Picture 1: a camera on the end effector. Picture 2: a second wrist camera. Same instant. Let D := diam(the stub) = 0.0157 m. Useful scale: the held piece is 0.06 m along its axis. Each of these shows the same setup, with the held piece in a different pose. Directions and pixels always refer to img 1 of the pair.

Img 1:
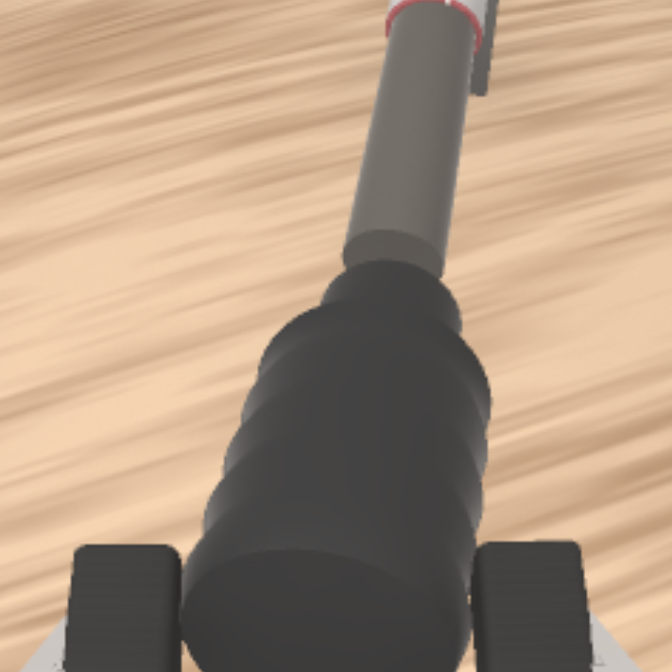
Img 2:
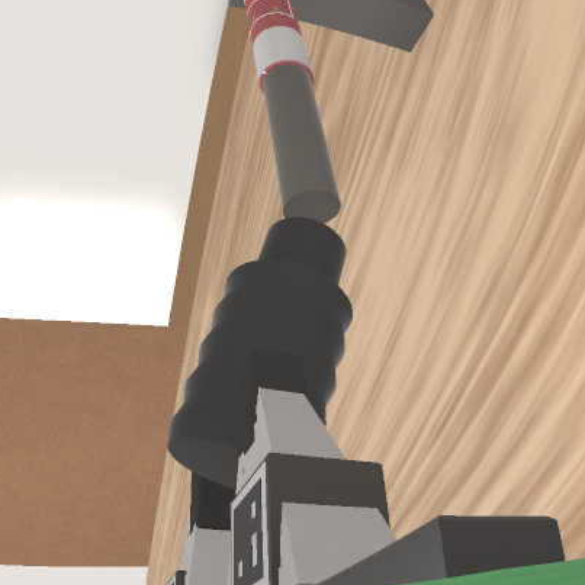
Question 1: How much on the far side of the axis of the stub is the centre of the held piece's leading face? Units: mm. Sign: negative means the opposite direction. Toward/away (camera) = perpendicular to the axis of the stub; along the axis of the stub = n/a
-4.3

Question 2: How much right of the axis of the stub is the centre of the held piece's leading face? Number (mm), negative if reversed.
1.1

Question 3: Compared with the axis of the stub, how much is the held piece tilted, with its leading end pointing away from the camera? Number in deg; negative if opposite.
21.9

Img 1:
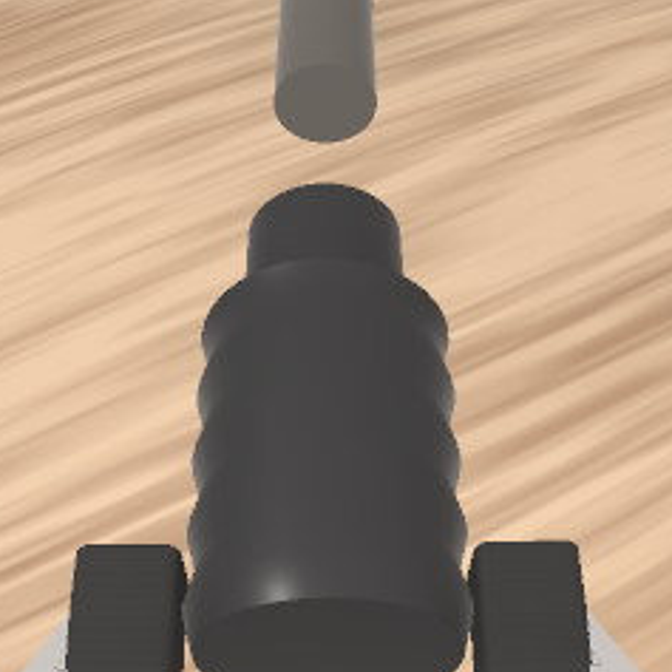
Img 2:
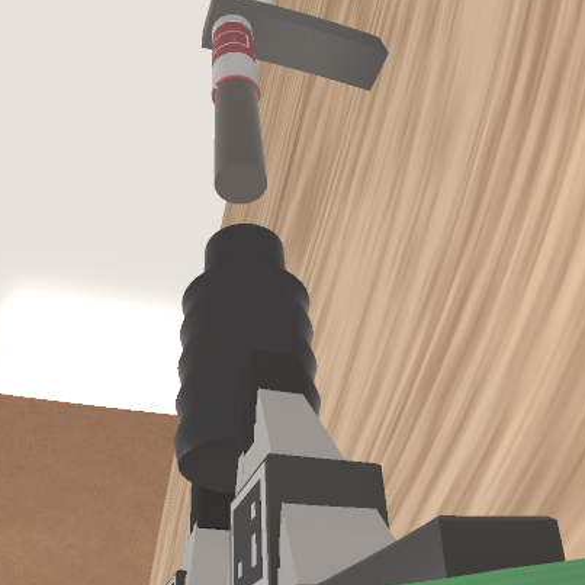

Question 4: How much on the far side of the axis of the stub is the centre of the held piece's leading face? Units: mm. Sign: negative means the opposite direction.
0.0

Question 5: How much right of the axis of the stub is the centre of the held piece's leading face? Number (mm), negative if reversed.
0.0

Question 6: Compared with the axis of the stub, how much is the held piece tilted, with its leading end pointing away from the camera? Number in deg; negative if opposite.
1.3

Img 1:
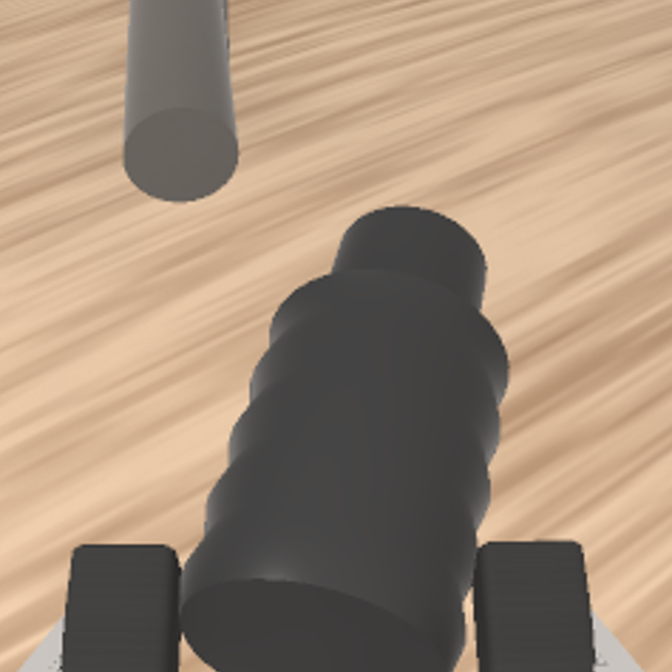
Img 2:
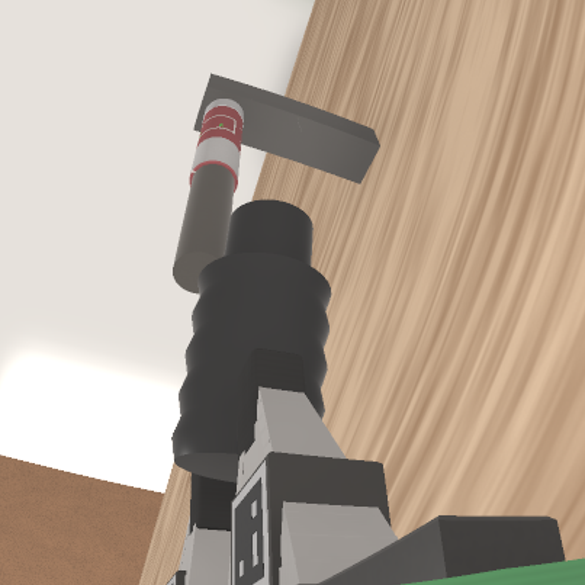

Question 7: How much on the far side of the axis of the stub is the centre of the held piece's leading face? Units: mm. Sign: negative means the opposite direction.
15.4

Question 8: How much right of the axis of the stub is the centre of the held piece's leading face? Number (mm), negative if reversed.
28.3

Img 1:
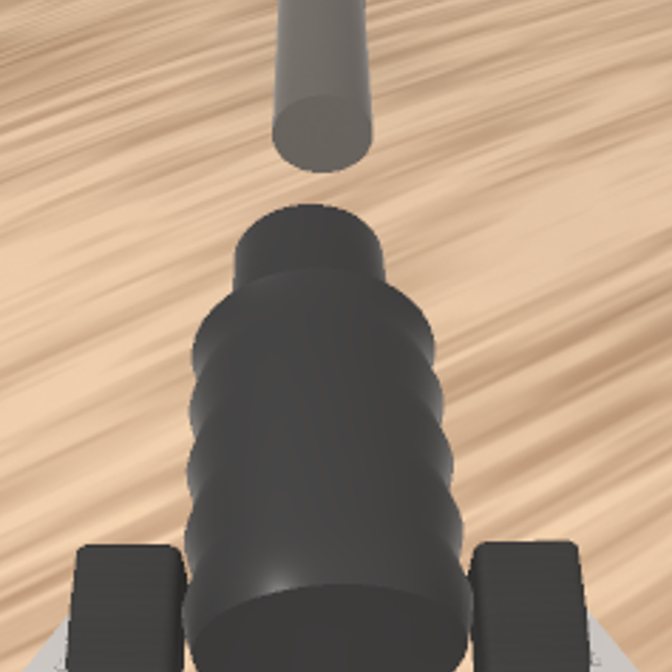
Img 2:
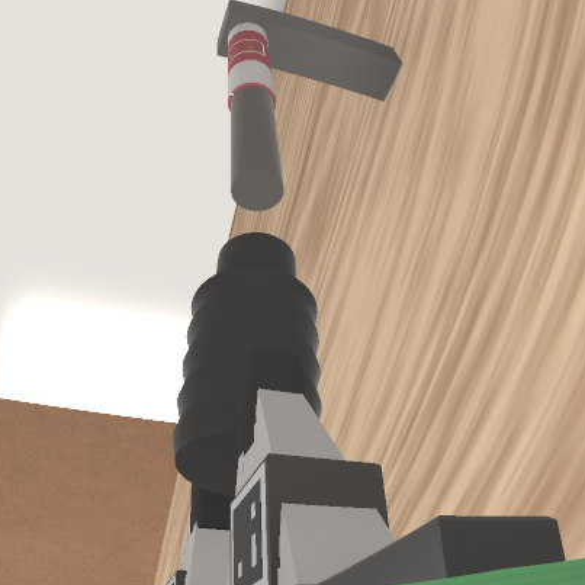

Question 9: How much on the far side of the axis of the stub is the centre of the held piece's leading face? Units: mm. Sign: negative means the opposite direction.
-0.6

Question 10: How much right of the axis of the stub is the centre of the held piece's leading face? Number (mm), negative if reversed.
-2.1

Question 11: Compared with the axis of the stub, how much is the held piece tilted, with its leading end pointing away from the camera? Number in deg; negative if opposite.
4.6

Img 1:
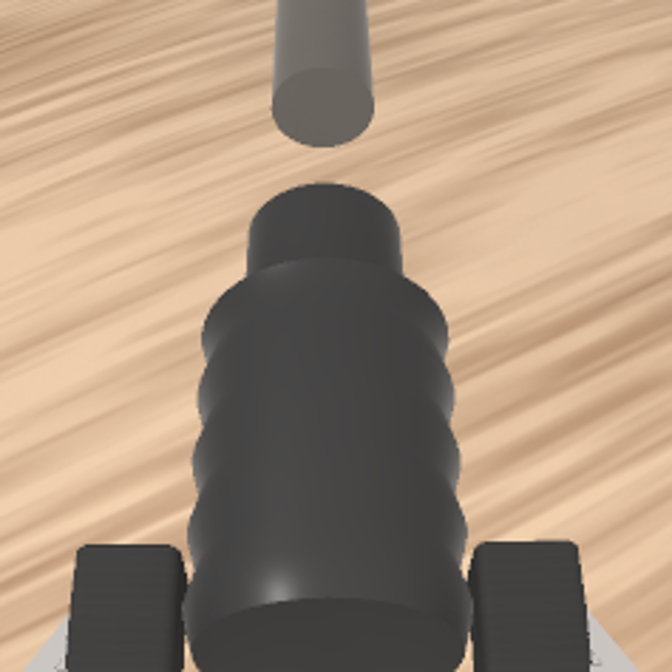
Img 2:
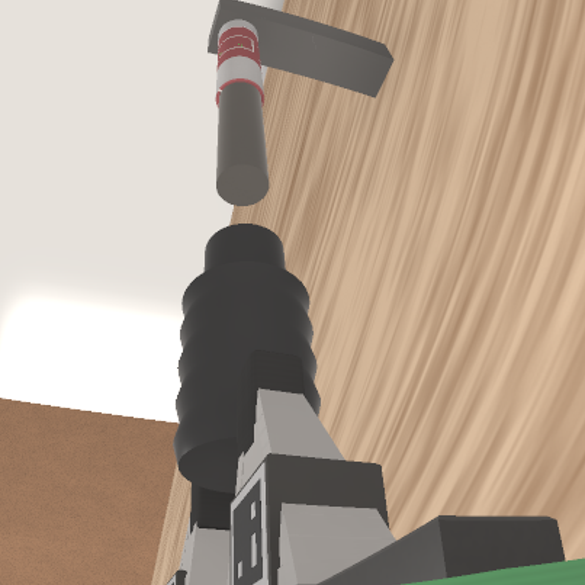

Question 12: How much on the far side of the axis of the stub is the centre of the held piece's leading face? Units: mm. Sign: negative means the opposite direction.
0.0

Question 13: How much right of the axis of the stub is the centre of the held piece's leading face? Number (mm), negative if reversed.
0.0

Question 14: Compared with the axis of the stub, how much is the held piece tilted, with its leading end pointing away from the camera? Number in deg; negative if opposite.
0.0
